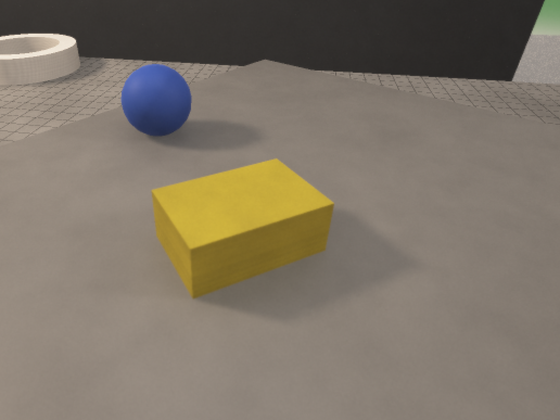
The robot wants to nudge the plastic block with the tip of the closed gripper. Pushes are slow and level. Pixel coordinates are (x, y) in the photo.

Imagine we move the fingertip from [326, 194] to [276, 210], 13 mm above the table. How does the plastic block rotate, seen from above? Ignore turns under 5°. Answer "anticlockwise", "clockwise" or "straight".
straight
